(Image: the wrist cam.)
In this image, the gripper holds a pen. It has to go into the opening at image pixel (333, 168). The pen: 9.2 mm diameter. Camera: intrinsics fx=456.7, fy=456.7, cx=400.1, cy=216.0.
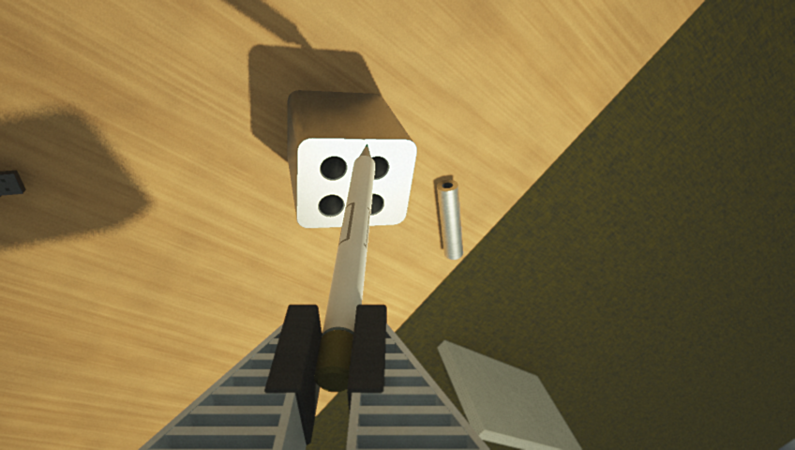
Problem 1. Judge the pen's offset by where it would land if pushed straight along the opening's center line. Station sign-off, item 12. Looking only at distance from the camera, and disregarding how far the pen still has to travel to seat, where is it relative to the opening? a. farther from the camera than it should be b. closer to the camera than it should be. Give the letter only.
b
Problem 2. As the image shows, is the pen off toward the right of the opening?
Yes
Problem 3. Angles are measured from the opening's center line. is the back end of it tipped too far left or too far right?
left
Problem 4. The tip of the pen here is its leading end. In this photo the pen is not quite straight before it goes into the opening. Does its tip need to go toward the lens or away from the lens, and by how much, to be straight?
Toward the lens, 4.6°
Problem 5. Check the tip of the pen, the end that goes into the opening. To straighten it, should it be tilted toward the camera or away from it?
Toward the camera
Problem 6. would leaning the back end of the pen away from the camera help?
yes
